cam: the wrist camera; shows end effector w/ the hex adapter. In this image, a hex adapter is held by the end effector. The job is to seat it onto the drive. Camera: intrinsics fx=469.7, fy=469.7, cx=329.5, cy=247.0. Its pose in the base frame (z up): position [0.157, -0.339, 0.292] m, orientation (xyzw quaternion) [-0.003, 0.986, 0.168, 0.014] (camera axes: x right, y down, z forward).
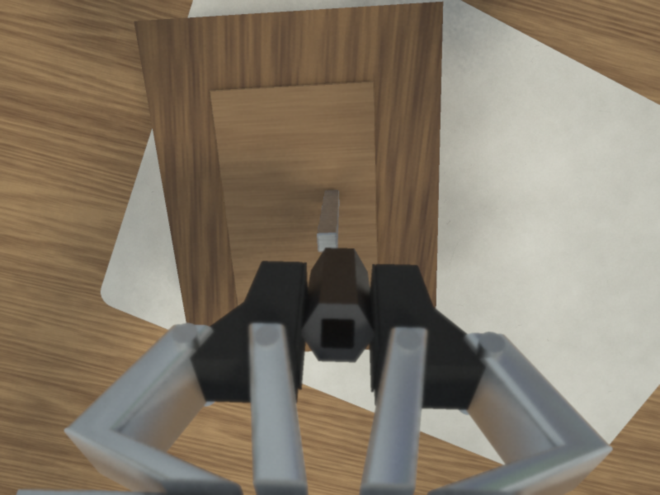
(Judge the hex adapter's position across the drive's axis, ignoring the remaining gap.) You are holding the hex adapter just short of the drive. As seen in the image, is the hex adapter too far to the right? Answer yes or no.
Yes

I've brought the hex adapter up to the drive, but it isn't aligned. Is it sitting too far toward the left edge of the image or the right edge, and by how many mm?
The right edge, 4.0 mm

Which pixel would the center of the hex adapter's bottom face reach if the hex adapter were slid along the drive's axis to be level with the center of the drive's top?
[340, 239]

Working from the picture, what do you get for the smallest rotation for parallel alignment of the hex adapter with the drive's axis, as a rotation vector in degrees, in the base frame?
[0, 0, 0]

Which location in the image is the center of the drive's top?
[327, 242]

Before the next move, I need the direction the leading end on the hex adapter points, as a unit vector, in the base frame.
[0.00, 0.00, -1.00]

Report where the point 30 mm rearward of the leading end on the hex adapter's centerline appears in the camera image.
[337, 326]

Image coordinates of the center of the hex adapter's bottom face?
[339, 270]

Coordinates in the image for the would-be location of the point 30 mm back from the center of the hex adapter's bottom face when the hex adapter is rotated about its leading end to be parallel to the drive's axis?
[337, 326]

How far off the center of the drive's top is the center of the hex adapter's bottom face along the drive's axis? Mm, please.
26.0 mm

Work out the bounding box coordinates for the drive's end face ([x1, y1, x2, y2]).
[318, 234, 336, 251]

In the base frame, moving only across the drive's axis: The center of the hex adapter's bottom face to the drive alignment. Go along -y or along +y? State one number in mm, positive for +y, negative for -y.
1.1

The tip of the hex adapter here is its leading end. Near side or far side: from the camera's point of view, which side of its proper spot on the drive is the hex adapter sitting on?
Near side

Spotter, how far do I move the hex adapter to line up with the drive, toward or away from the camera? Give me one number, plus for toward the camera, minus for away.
-1.3 mm

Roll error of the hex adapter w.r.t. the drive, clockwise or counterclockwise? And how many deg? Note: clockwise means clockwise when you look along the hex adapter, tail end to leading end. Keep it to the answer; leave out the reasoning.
Clockwise, 4.0°
